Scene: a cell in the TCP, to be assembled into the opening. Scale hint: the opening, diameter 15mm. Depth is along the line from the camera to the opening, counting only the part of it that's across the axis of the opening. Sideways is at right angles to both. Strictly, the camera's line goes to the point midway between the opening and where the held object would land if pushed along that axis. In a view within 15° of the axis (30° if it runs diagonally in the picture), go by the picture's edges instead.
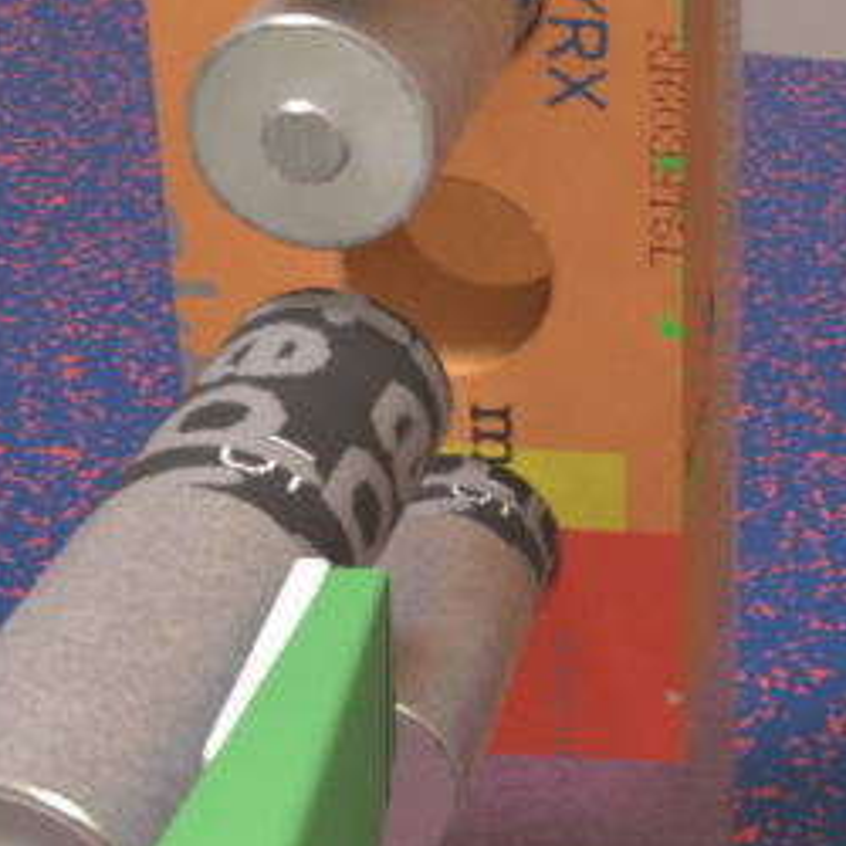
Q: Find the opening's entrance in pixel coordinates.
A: (447,276)

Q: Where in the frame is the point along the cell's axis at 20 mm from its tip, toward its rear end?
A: (227,556)

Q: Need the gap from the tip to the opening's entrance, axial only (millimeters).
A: 28.9

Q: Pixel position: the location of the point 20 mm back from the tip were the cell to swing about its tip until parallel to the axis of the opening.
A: (251,537)

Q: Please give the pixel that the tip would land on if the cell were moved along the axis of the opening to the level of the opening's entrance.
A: (439,220)

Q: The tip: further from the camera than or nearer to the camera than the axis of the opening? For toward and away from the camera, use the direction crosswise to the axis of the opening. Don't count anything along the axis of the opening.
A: Nearer

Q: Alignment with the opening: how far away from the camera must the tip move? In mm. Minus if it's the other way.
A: 3.6

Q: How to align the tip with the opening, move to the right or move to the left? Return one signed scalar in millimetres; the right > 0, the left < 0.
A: 2.5

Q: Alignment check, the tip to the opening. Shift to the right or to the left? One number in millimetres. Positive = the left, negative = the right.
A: -2.5

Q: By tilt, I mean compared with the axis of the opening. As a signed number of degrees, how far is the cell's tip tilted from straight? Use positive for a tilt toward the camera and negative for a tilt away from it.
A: +5°

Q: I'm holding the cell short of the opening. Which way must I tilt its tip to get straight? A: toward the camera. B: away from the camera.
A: B

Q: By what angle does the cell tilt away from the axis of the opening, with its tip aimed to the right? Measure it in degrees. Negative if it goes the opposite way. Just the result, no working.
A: 2
